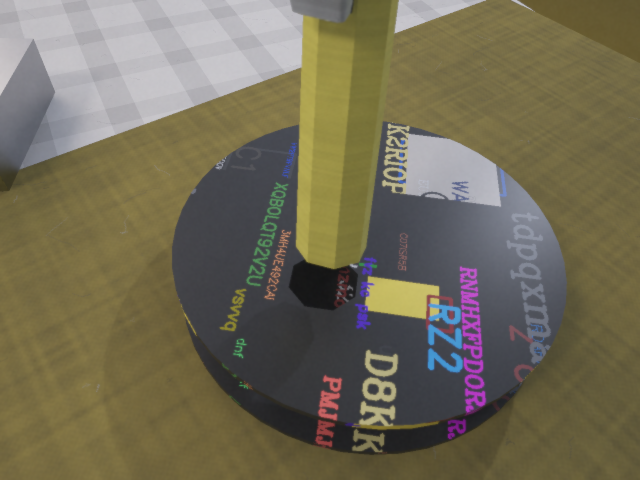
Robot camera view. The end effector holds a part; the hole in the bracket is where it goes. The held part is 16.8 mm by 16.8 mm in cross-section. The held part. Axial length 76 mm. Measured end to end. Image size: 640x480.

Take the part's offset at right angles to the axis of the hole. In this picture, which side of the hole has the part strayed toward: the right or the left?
It has strayed toward the right.
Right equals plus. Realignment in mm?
-1.2 mm
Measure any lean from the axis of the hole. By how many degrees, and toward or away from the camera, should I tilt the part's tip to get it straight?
13 degrees, away from the camera.
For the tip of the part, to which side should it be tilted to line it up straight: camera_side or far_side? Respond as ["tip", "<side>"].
["tip", "far_side"]
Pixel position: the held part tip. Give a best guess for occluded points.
(331, 246)
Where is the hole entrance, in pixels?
(323, 280)
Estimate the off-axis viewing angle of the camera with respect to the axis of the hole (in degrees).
36 degrees
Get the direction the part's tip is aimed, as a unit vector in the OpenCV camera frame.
[-0.05, 0.80, 0.60]
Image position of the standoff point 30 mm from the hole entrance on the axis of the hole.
(329, 205)
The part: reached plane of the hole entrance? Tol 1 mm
No
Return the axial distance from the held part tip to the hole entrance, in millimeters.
15.2 mm
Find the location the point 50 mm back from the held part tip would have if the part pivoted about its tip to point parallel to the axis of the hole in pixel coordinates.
(347, 70)
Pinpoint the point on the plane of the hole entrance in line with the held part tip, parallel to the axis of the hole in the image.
(328, 281)
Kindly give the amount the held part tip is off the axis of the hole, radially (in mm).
1.2 mm
